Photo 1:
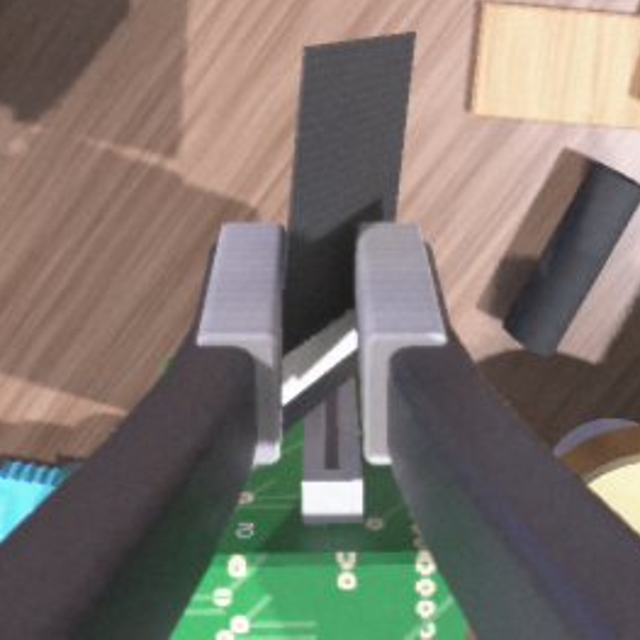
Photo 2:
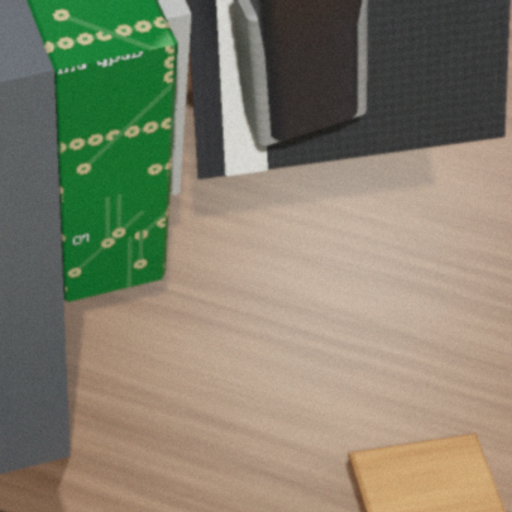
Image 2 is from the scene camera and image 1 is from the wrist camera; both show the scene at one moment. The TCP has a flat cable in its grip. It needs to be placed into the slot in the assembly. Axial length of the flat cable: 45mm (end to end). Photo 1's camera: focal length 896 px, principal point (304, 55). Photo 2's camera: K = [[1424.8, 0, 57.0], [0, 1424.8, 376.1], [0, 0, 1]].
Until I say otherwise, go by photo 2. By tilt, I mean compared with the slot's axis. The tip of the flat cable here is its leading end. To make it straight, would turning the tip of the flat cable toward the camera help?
Yes
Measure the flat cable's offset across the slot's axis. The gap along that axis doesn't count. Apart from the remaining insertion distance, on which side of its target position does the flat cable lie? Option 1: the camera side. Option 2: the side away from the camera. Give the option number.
1
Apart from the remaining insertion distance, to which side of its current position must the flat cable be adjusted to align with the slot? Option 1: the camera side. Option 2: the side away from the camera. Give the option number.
2
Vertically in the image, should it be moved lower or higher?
Lower
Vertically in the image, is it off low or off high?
High
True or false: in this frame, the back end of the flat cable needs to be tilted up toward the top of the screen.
True
